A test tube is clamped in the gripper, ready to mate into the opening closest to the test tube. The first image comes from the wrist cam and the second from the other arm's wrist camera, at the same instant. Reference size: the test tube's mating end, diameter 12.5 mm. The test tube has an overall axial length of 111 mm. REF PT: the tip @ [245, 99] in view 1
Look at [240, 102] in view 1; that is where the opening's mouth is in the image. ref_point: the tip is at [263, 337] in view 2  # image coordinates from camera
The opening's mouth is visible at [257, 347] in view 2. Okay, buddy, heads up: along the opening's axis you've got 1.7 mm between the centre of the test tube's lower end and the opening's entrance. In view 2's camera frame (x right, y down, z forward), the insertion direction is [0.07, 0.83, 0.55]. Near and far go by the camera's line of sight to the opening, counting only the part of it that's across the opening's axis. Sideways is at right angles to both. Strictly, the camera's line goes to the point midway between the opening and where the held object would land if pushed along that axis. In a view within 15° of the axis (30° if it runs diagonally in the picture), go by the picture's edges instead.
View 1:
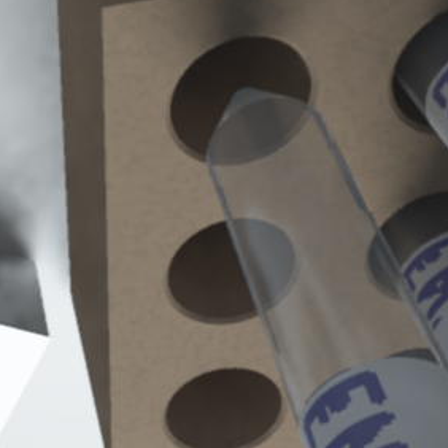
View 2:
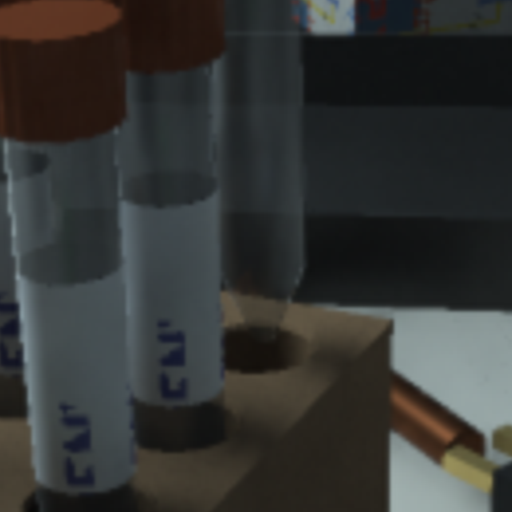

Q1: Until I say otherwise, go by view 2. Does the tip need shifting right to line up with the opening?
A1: No
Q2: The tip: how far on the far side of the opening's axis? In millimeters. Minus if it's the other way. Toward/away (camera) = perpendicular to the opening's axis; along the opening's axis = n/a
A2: -0.6
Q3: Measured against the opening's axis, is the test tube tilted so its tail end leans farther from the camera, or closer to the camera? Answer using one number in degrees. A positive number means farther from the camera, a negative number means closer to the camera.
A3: 2
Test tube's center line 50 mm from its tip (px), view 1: [364, 377]
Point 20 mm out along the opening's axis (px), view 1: [284, 187]
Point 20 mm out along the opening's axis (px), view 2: [254, 215]
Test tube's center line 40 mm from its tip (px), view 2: [254, 57]
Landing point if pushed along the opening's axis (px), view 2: [263, 348]
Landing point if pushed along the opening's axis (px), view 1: [242, 93]
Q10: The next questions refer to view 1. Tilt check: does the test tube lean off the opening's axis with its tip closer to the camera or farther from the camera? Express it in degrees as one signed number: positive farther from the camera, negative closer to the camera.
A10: -1
